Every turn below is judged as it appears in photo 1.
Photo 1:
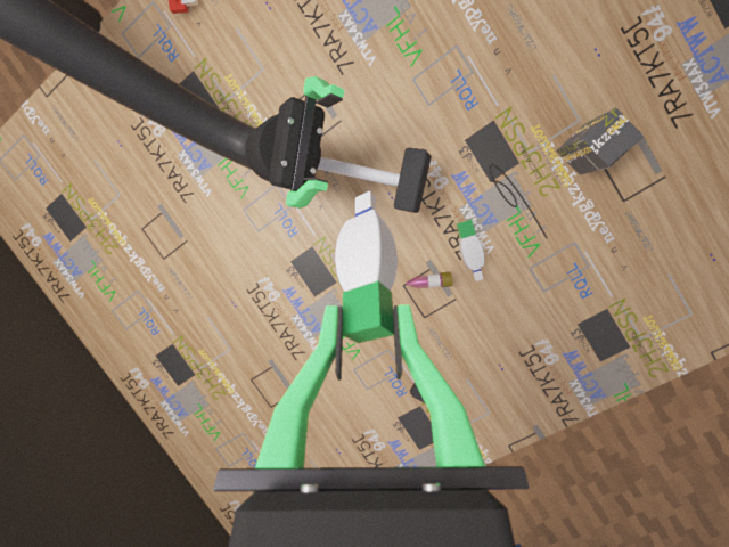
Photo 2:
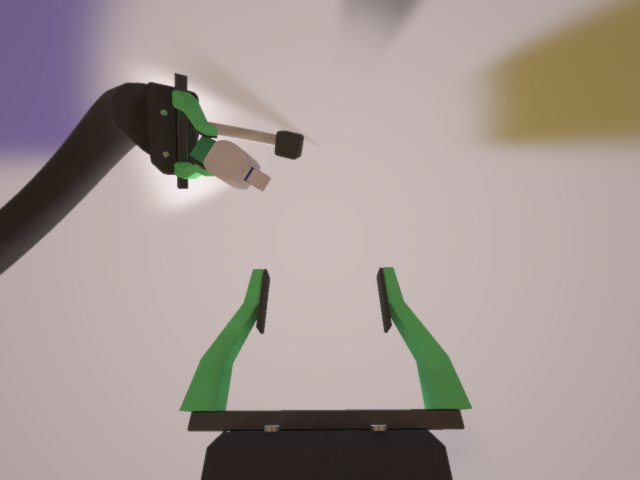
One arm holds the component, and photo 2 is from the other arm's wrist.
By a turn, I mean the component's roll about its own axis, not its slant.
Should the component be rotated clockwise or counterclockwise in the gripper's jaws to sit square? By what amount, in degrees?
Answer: Clockwise, 31.3 deg

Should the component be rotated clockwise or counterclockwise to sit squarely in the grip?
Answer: Clockwise

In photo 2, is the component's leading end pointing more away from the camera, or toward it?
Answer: Toward
